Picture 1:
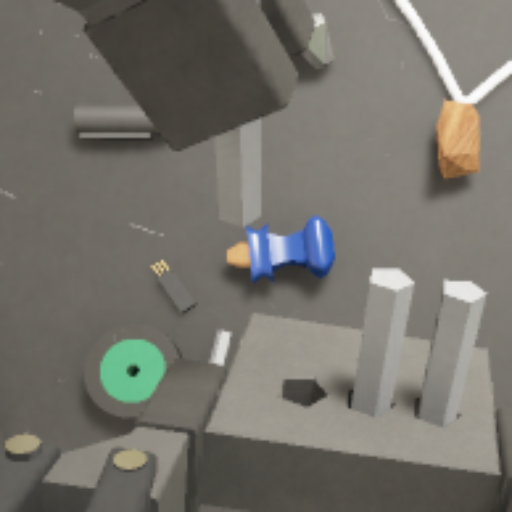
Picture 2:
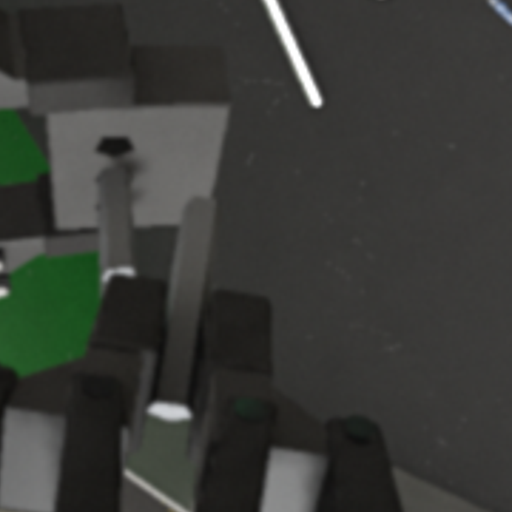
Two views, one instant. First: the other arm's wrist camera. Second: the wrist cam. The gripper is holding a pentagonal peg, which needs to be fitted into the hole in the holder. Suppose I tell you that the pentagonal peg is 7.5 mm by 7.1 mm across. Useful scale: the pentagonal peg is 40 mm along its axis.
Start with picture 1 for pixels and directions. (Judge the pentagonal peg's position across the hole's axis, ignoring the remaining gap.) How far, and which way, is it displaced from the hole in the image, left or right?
14 mm left
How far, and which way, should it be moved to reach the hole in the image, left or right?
14 mm right
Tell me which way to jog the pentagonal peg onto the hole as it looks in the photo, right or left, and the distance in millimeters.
Right, 14 millimeters
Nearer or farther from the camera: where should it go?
nearer
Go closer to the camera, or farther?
Closer.
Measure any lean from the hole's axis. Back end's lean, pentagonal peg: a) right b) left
b
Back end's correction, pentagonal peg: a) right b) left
a
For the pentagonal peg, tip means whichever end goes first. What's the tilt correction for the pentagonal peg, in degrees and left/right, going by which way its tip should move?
3° left
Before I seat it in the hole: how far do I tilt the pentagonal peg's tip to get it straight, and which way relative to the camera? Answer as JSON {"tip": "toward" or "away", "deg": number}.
{"tip": "toward", "deg": 13}
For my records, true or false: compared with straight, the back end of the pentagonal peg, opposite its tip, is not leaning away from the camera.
True
